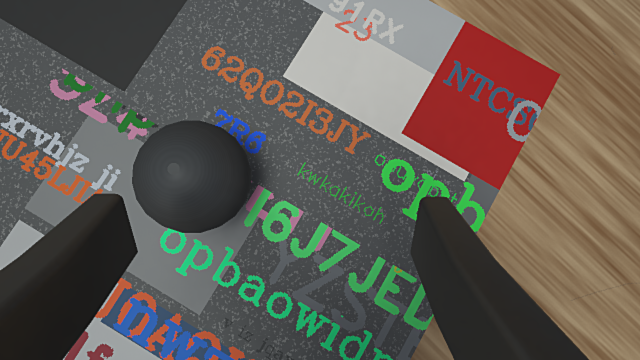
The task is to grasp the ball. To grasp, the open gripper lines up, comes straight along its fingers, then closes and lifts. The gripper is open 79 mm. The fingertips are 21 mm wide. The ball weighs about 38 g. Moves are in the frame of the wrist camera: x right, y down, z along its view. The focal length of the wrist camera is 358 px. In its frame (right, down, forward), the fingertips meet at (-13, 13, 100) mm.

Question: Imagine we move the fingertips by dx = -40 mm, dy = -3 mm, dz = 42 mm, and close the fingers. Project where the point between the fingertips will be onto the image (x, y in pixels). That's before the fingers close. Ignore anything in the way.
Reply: (186, 206)

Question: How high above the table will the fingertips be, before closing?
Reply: 40 mm

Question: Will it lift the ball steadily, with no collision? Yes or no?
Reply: No

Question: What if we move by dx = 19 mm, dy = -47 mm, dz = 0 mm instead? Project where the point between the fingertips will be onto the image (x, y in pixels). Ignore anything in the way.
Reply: (342, 59)
